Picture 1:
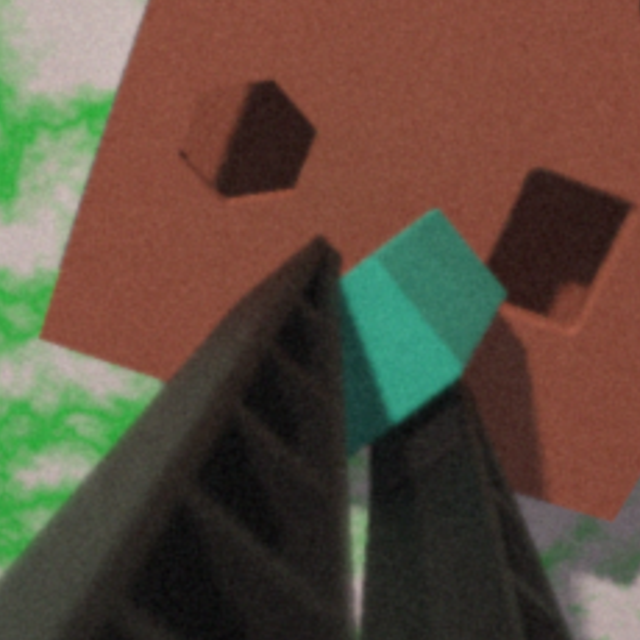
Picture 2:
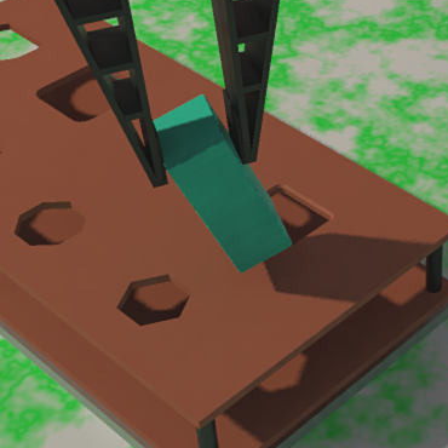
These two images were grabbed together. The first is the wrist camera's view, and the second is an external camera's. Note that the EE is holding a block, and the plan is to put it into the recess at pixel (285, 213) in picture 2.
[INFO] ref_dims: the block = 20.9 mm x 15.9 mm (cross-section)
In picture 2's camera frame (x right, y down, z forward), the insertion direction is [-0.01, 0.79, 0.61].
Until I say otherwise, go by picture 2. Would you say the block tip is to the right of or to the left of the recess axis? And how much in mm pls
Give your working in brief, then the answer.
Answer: Tip at [256, 235], recess at [285, 213]
Gap along the axis ≈ 9.6 mm
Pushed straight in, it lands at [258, 261]
Its miss has a component of 31.0 px left
Scale that way ≈ 3.56 px/mm
Offset = 31.0 / 3.56 = 8.7 mm
So: Left, 8.7 mm
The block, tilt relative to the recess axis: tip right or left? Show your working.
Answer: Tip at [256, 235]
30 mm back along its center line: [207, 163]
If it were straight, that would be at [247, 147]
The difference has a component of 40.9 px left
At about 3.97 px/mm, that's 40.9 / 3.97 = 10.3 mm
Its back end leans asin(10.3 / 30) = 20° that way, so its tip points right
So: Right
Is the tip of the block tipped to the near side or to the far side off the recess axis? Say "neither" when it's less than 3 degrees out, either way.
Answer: Far side
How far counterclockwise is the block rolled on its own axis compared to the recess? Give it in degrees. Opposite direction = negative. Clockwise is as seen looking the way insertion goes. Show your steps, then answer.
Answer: Across its tip, its midline runs from [230, 249] to [281, 221]
Matched to the recess, that would run from [236, 256] to [275, 214]
So it's rolled about 27° clockwise
So: -27
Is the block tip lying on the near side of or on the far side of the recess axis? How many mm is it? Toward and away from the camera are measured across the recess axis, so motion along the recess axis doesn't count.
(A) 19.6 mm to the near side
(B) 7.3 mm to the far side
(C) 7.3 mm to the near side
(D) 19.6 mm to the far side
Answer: A
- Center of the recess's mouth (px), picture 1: [555, 254]
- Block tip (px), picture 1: [415, 295]
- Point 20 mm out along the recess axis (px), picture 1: [580, 316]
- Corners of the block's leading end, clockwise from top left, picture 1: [324, 296], [436, 205], [509, 295], [394, 383]
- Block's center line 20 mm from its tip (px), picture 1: [386, 326]
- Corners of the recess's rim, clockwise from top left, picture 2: [238, 211], [280, 184], [333, 215], [290, 244]
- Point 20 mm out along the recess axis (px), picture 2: [281, 158]
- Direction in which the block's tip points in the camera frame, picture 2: [0.31, 0.65, 0.70]
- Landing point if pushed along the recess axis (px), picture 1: [410, 266]
